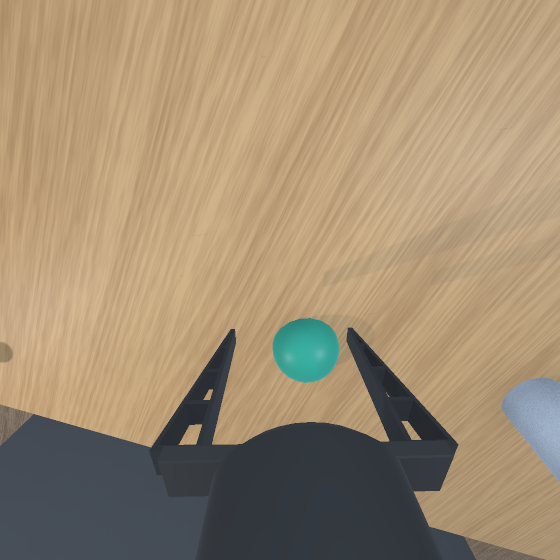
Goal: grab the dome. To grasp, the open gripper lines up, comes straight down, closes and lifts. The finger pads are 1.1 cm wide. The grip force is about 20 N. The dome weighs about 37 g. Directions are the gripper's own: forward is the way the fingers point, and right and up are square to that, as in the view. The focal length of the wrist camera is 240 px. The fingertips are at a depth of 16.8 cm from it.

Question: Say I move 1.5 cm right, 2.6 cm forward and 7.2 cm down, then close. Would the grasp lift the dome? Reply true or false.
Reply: false

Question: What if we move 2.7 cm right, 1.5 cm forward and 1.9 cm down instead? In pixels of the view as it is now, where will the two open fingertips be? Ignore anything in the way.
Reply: (275, 343) and (373, 342)
